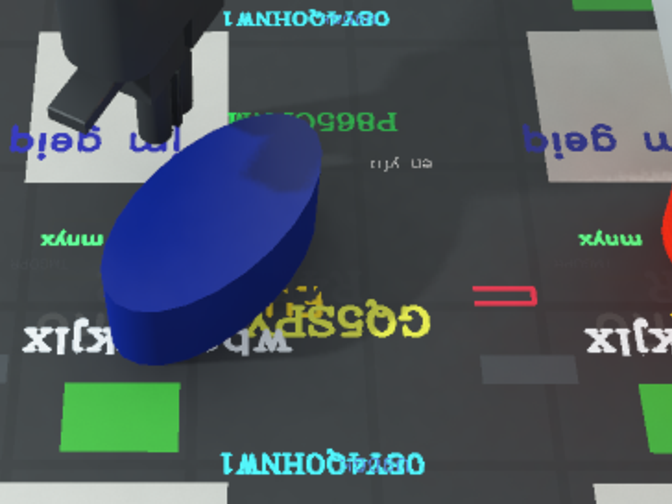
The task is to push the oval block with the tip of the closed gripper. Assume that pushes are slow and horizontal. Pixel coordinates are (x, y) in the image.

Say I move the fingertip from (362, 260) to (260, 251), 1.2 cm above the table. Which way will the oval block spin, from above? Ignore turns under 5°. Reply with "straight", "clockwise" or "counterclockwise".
straight

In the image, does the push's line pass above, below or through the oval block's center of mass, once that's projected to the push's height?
Through it

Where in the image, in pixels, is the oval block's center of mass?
(214, 238)

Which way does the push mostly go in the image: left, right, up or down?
left
